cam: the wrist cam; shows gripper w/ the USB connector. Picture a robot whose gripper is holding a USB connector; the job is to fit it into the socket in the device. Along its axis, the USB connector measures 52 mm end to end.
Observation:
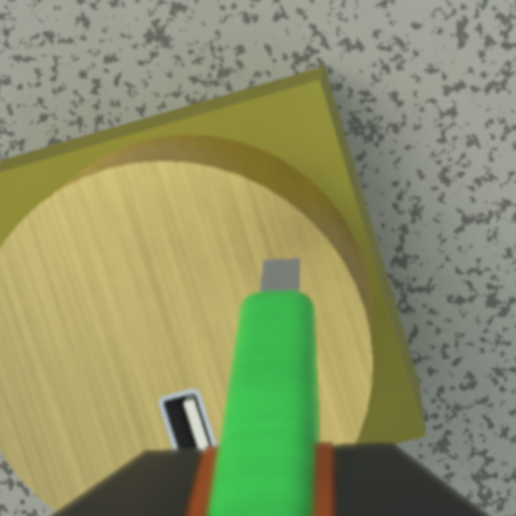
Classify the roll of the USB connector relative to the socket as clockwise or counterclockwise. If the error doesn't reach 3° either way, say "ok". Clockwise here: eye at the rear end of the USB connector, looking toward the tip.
clockwise

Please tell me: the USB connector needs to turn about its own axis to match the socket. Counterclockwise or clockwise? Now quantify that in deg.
14° counterclockwise

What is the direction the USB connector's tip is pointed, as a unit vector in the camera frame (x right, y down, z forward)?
[0.02, -0.26, 0.97]

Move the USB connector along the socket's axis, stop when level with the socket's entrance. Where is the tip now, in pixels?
(293, 264)

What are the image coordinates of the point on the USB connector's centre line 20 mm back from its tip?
(277, 400)

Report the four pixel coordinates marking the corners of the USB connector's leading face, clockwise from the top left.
(261, 258), (300, 257), (305, 350), (267, 351)

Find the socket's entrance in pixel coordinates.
(192, 438)

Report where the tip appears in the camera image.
(283, 305)

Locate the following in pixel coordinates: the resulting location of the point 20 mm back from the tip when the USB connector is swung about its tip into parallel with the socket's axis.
(267, 373)

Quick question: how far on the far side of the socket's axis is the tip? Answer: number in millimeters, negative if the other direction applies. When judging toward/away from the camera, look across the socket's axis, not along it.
-28

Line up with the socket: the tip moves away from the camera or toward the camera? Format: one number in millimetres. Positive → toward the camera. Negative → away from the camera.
-28

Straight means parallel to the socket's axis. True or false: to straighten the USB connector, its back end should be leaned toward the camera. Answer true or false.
true

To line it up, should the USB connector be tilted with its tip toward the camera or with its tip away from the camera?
Tilt it 7° with its tip away from the camera.

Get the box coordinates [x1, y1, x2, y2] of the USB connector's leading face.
[261, 257, 305, 351]
